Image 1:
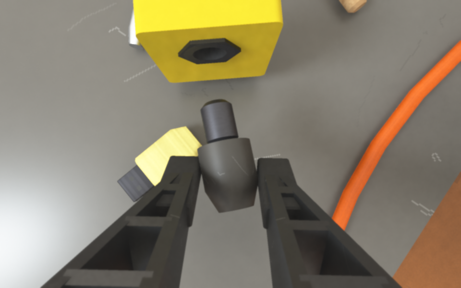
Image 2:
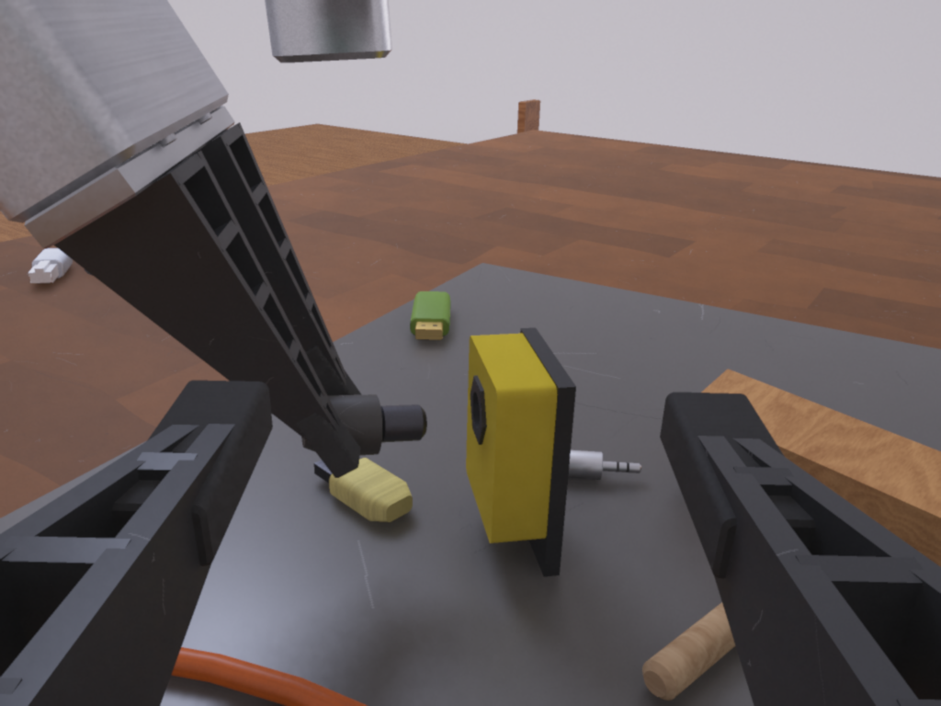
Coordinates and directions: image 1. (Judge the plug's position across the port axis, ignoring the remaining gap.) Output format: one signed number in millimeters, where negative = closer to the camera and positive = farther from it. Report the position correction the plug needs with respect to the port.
-2.6
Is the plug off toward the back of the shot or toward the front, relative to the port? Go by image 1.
Toward the back
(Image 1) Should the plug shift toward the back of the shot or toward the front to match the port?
Toward the front
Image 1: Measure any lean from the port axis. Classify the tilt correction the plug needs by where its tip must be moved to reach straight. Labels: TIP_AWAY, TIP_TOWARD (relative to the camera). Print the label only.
TIP_TOWARD
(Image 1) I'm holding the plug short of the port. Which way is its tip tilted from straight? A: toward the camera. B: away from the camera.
B
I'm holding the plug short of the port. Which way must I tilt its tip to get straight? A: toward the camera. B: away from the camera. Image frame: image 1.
A
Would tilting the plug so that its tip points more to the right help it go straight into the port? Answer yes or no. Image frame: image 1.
yes
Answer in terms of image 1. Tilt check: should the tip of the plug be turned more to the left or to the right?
right
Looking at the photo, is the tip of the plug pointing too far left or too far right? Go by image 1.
It's pointing too far left.
